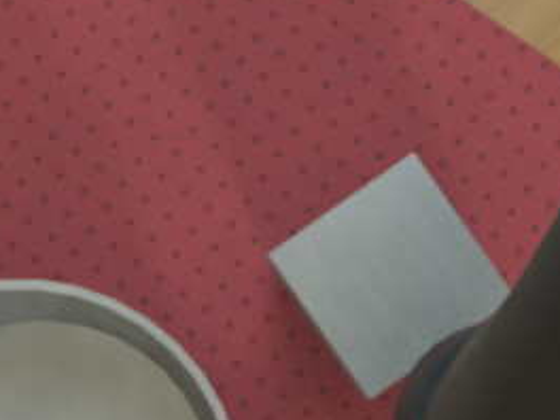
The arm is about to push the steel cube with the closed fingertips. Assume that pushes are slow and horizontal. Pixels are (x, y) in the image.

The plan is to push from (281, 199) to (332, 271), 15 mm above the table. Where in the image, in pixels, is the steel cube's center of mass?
(387, 280)

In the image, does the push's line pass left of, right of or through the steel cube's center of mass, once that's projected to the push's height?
Left of it

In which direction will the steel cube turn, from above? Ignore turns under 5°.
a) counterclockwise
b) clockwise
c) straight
a
